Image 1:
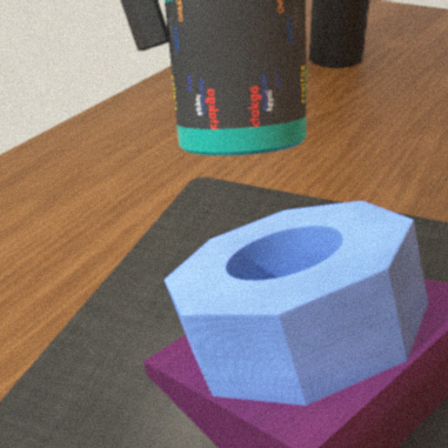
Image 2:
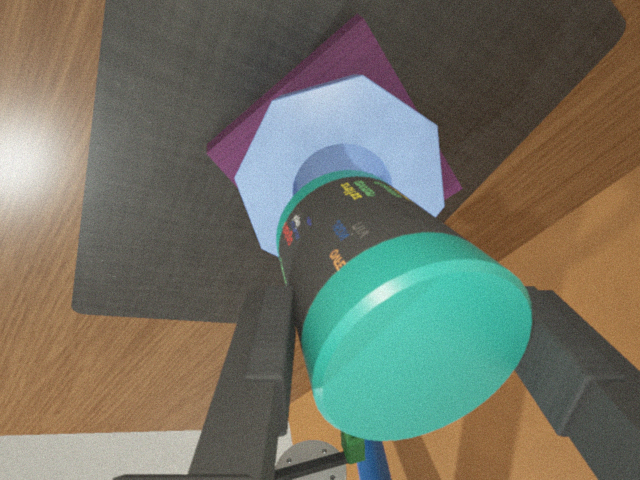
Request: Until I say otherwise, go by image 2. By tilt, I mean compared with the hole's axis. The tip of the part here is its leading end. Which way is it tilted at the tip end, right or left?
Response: left
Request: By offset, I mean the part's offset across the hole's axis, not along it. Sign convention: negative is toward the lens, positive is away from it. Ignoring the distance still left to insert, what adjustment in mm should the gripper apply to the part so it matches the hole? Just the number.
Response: 2.7
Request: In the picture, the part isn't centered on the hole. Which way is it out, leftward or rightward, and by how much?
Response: Leftward, 4.0 mm
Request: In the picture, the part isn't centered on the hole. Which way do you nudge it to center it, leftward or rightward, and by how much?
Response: Rightward, 4.0 mm
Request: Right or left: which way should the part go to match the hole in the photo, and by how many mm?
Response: Right, 4.0 mm
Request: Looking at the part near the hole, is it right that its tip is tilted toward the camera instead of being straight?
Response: Yes
